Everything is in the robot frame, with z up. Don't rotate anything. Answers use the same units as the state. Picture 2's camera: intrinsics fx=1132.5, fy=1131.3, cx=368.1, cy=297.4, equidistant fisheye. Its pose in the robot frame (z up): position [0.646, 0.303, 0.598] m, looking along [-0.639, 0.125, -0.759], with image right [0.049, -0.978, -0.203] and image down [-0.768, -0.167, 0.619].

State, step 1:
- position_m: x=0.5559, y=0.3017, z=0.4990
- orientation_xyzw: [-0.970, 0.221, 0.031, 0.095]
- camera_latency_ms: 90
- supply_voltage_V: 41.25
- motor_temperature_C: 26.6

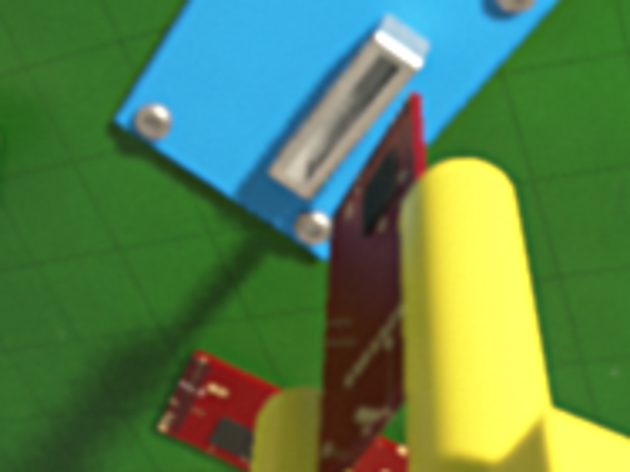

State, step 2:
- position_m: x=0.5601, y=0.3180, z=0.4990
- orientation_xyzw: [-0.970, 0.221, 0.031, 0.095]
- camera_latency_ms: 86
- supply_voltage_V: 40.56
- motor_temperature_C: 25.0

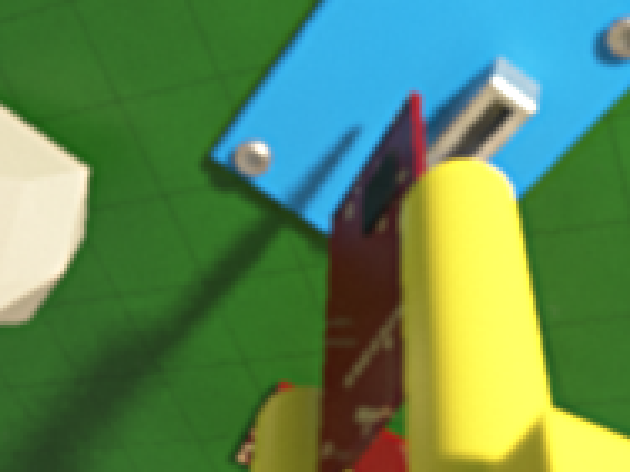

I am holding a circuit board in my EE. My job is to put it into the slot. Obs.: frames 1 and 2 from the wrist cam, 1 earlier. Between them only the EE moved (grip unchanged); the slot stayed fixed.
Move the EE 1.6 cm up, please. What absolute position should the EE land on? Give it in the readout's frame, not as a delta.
x=0.5601, y=0.3180, z=0.5150
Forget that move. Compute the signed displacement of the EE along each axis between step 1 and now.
x=0.0042, y=0.0163, z=0.0000
